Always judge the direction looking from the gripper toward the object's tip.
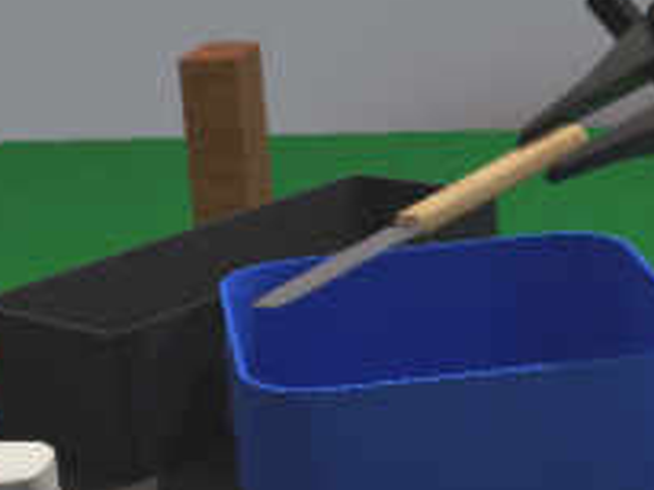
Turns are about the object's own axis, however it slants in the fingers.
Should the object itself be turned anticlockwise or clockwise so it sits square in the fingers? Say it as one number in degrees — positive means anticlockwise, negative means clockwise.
-31
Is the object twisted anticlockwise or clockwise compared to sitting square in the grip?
Anticlockwise
